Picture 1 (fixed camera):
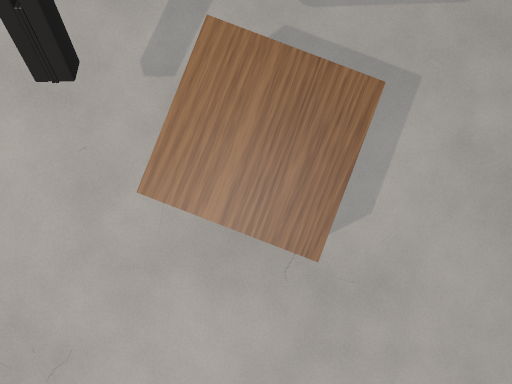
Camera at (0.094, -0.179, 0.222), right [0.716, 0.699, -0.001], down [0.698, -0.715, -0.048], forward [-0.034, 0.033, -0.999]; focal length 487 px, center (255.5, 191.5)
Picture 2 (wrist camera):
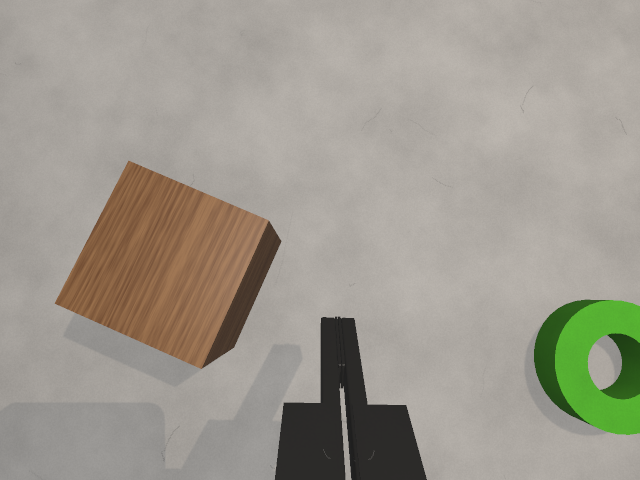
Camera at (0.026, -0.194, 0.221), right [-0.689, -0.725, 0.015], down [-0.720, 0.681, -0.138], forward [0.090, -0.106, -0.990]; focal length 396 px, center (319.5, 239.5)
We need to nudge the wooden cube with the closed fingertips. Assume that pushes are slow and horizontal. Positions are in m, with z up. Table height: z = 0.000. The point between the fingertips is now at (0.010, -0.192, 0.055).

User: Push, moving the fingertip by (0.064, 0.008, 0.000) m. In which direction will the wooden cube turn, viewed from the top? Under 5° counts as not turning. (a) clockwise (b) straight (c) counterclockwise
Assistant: c
